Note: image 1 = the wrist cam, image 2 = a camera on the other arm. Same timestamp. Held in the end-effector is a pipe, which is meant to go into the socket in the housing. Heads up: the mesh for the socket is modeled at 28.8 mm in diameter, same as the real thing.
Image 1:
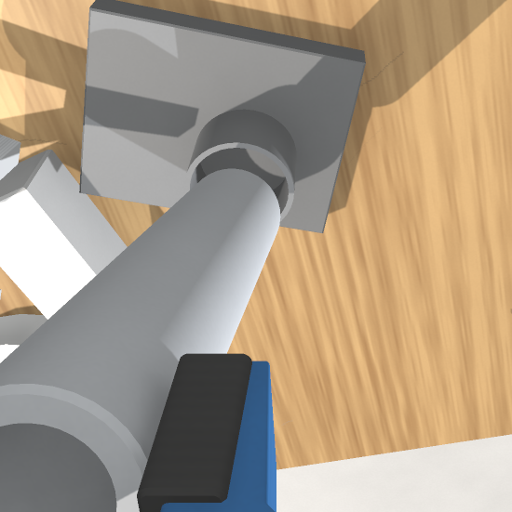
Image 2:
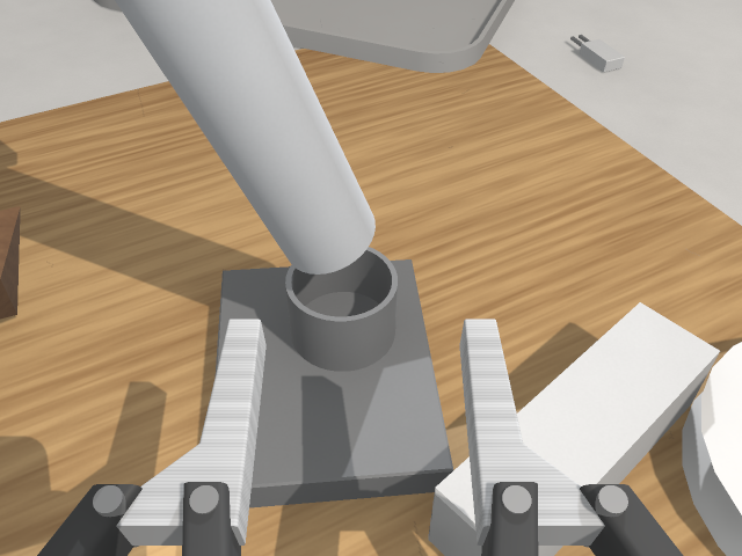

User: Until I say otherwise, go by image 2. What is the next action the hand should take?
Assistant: Swing the pipe's back end 19° to the right and 8° away from the viewer, pivoting on its leading end. Shift the pipe 3 mm to the right. Then guide it straight in.
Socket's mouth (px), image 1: (239, 190)
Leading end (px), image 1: (233, 215)
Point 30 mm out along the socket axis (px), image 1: (228, 251)
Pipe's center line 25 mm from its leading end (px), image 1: (216, 239)
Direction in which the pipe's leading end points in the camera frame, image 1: [0.00, -0.18, 0.98]
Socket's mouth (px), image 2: (341, 279)
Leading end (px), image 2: (329, 235)
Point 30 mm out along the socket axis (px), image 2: (339, 196)
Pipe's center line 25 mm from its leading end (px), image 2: (293, 171)
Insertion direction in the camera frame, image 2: [-0.01, 0.71, 0.70]
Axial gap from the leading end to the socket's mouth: 17 mm
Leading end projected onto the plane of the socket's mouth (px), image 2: (331, 281)
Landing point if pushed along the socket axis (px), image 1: (239, 182)
